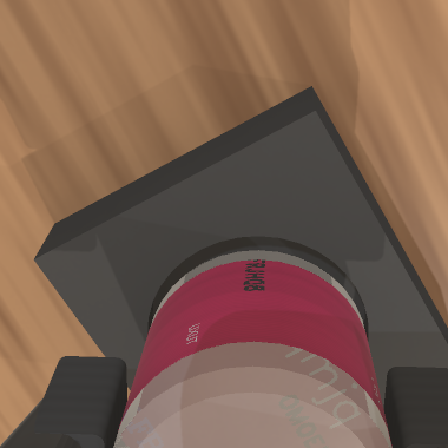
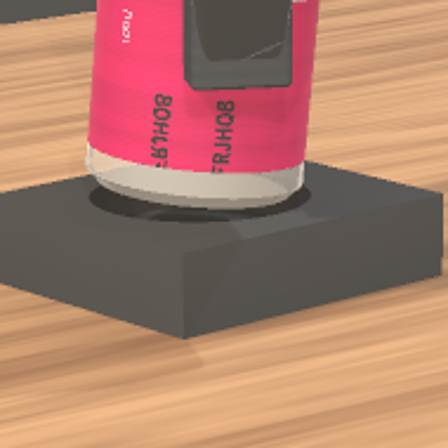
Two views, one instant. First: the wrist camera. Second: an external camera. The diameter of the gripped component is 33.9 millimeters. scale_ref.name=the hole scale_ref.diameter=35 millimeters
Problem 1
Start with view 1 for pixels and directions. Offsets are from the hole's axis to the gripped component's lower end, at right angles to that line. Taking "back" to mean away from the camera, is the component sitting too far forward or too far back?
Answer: too far back
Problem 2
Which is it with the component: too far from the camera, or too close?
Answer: Too far from the camera, 1.0 mm.
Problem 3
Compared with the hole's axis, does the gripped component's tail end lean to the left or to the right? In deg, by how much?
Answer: 0.0 degrees
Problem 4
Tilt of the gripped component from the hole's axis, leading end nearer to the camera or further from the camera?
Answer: further
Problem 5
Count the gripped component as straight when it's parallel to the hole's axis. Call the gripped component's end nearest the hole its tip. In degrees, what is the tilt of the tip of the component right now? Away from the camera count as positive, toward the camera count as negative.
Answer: +5.4°
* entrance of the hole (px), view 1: x=258, y=336
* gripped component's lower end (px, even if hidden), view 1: x=258, y=347
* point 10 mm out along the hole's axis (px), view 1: x=256, y=373
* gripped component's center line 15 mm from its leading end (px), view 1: x=256, y=397
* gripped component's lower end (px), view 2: x=193, y=185
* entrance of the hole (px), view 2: x=199, y=195
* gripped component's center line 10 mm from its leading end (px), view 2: x=198, y=122
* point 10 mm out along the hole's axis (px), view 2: x=199, y=131
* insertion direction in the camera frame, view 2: [0.01, 0.91, 0.41]
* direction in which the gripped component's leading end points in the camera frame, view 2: [-0.08, 0.92, 0.39]
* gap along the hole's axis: 1.6 mm
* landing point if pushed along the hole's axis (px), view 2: x=193, y=195
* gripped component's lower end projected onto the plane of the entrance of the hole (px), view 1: x=258, y=341
